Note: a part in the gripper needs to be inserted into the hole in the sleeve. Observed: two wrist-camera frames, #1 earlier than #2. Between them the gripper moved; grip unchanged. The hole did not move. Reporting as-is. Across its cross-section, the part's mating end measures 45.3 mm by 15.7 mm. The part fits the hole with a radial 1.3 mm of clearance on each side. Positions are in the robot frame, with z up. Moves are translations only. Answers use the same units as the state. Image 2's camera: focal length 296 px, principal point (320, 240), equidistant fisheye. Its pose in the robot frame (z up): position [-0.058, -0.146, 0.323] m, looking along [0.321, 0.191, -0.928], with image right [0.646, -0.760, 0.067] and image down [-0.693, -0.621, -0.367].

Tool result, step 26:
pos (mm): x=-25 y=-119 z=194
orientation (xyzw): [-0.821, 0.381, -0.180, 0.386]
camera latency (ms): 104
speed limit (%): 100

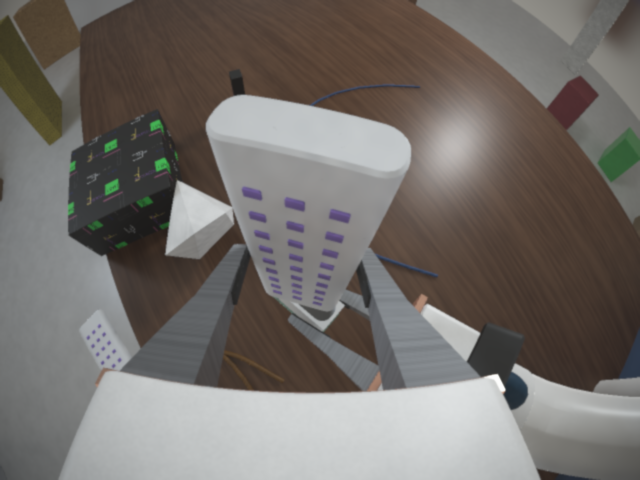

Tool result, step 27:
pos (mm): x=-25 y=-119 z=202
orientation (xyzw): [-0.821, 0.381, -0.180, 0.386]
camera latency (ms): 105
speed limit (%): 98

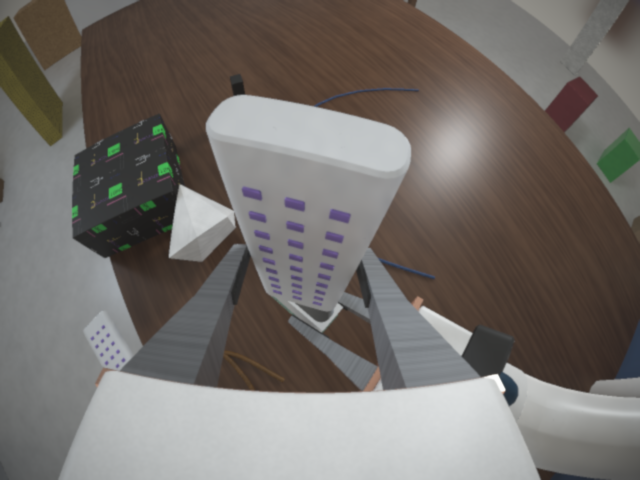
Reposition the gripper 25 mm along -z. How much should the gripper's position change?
x=0 y=0 z=-25
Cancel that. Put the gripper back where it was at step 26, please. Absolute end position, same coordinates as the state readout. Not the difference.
x=-25 y=-119 z=194
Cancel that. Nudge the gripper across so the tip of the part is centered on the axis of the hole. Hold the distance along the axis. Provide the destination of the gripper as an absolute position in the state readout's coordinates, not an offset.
x=-19 y=-119 z=202
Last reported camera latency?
105 ms
